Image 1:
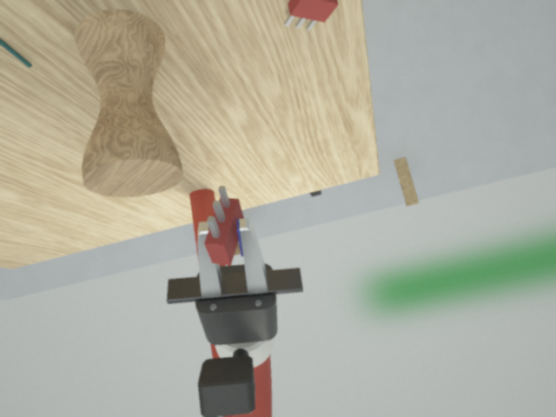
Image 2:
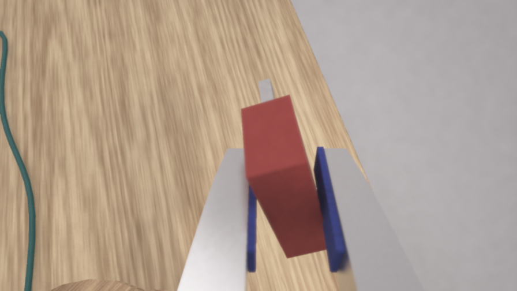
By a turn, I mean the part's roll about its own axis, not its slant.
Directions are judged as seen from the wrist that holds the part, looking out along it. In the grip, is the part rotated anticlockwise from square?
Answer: Yes

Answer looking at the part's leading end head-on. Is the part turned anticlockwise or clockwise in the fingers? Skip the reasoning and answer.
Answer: Clockwise

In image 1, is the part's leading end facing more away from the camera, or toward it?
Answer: Toward
